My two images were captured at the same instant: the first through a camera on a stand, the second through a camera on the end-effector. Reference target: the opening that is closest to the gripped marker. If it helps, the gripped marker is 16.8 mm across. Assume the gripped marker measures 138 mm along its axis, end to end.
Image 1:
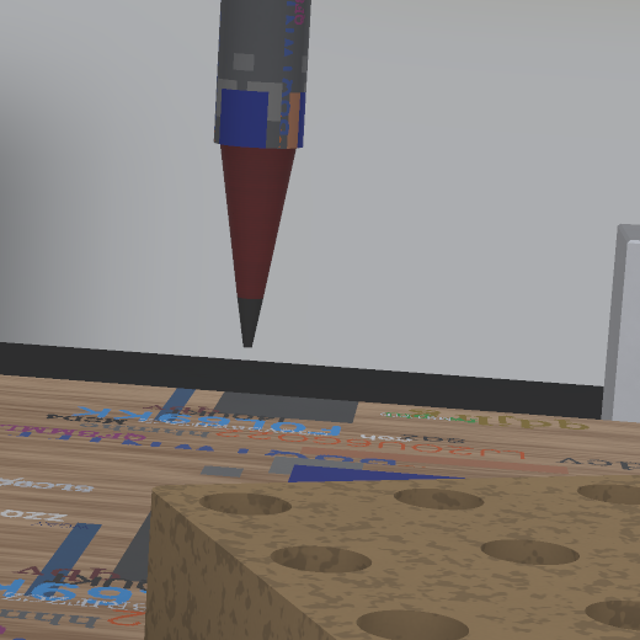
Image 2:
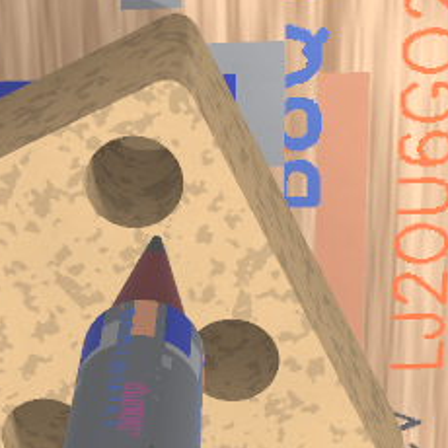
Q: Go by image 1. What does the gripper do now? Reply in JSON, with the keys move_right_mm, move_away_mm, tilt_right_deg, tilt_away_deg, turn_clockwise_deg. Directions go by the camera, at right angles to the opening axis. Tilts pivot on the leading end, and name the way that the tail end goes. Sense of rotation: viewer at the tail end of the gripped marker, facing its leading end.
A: {"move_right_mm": 1.3, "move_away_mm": -5.7, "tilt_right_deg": 0, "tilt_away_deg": 0, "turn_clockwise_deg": 0}
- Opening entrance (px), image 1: (245, 503)
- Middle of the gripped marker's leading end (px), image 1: (247, 347)
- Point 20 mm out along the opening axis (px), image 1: (251, 400)
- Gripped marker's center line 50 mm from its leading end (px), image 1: (261, 83)
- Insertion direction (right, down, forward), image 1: [-0.06, 0.98, 0.16]
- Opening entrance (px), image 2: (133, 182)
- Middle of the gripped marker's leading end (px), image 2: (156, 240)
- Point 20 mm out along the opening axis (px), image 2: (126, 227)
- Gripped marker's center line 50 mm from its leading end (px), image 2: (138, 395)
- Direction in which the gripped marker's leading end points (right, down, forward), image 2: [0.10, -0.47, 0.88]
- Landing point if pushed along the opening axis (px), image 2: (164, 172)
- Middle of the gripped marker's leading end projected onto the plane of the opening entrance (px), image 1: (238, 496)
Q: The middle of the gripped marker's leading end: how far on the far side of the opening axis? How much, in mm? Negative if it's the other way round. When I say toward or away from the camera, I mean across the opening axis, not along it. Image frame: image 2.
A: -2.7
